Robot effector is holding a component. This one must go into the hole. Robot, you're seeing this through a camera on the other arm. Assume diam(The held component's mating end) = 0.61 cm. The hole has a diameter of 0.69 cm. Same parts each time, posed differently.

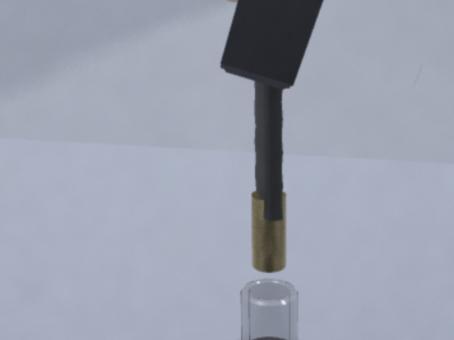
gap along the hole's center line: 1.5 mm

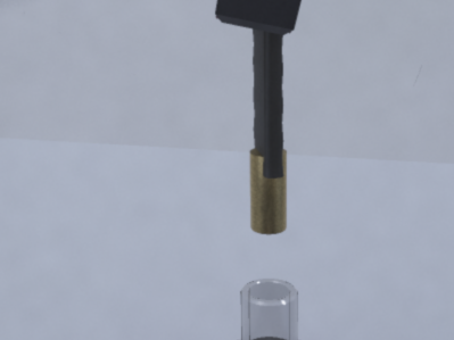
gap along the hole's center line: 11.1 mm

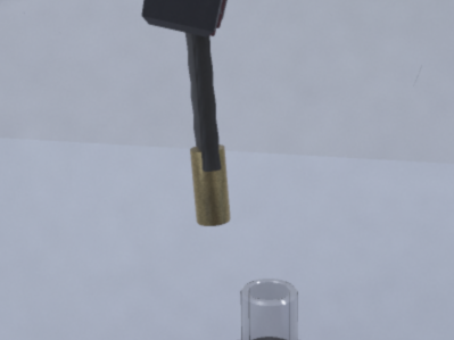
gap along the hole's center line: 9.4 mm

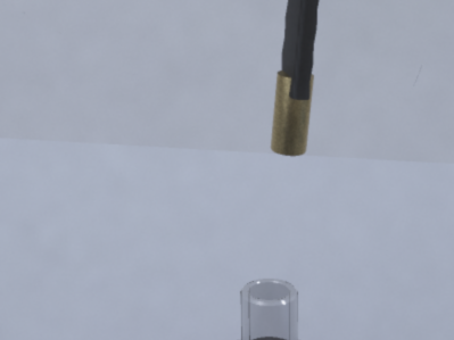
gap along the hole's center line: 23.3 mm

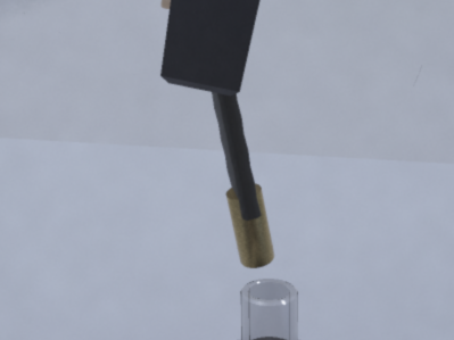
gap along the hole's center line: 3.8 mm

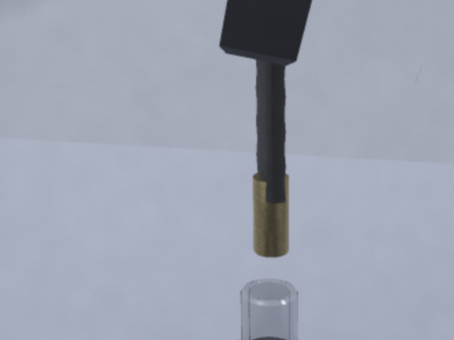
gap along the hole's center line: 6.3 mm

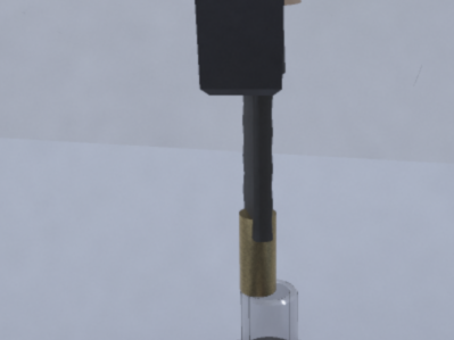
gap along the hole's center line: 2.1 mm

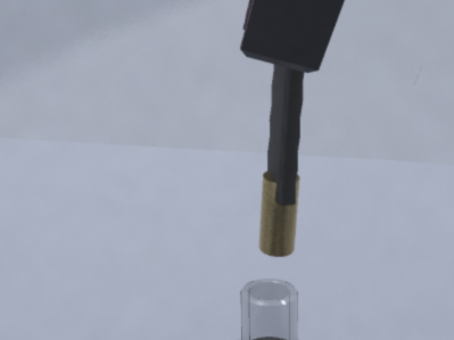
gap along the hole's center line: 6.8 mm
